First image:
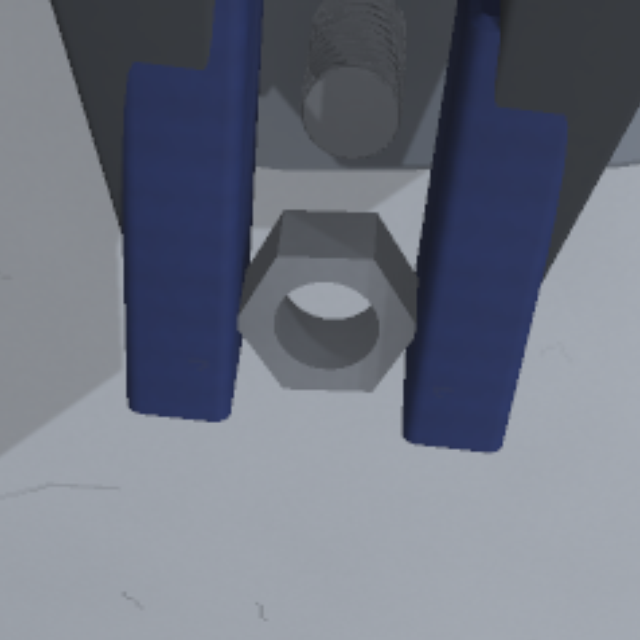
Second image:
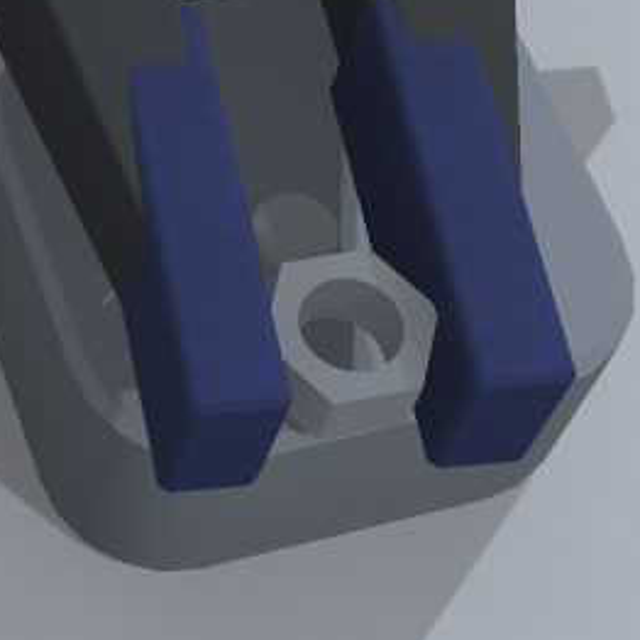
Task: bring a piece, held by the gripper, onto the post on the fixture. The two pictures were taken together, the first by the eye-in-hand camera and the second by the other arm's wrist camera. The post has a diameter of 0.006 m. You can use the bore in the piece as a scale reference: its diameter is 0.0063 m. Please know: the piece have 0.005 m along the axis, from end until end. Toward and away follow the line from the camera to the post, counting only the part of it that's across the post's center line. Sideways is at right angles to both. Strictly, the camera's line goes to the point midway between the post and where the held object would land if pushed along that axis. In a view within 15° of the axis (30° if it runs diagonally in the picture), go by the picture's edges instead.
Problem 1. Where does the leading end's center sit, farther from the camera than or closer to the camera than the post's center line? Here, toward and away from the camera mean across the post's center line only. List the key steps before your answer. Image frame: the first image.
The first image: leading end at [331, 276], post at [350, 115]
The second image: leading end at [334, 363], post at [295, 229]
Let g be the gap along the axis, d the offset away from the first image's camera, and s the offset to the right in the first image
s ≈ -0.1 mm
In the first image it looks 9.5 mm out along the axis: 0.51 g + 0.86 d = 9.5
In the second image it looks -6.8 mm out along the axis: 0.52 g - 0.73 d + 0.44 s = -6.8
Solving: g = 1.4 mm, d = 10.2 mm
So: farther
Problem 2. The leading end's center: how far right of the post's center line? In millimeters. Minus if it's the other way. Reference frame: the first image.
-0.1
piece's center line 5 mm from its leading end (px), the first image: [326, 326]
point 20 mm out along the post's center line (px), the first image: [328, 335]
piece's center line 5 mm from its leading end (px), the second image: [350, 325]
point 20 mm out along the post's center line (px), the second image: [361, 61]
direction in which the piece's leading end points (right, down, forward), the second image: [0.00, 0.57, 0.82]
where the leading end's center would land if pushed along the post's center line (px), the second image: [330, 373]
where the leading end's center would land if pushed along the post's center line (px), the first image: [333, 263]
